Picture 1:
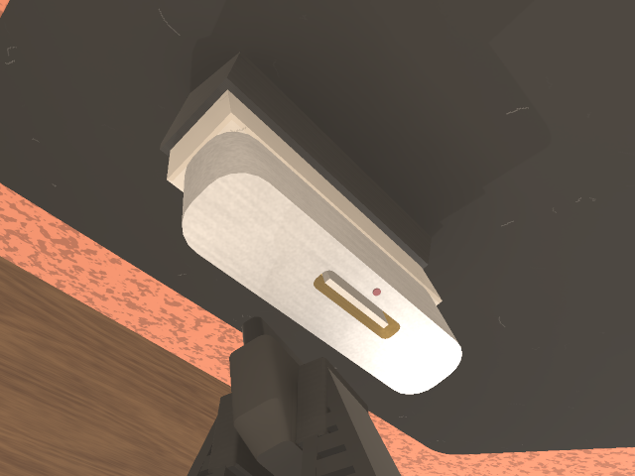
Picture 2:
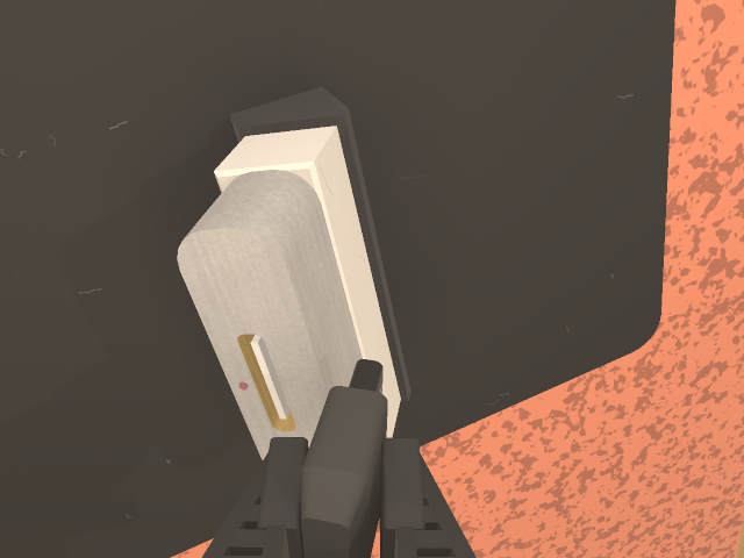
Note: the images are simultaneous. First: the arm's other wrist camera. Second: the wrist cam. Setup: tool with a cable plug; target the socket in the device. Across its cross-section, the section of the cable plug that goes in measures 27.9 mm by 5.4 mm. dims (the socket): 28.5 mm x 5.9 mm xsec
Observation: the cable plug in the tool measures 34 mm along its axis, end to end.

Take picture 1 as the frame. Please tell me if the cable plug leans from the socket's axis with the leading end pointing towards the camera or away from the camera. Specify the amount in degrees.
0 deg
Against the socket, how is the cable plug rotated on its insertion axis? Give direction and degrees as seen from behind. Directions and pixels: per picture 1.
Clockwise 12°
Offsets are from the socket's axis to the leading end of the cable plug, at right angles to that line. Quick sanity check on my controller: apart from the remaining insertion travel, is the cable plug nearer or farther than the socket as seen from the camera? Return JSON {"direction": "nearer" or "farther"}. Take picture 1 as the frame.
{"direction": "farther"}
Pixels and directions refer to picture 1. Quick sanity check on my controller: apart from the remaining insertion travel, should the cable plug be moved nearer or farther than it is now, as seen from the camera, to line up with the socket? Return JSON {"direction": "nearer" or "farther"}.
{"direction": "nearer"}
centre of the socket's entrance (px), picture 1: (358, 306)
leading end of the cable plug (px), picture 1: (281, 353)
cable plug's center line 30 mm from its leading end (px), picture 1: (300, 458)
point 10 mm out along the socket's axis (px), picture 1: (369, 333)
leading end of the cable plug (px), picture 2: (369, 408)
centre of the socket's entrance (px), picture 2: (268, 385)
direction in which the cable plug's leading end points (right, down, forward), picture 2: [0.20, -0.58, 0.79]
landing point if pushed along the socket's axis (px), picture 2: (370, 404)
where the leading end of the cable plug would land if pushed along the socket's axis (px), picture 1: (280, 350)
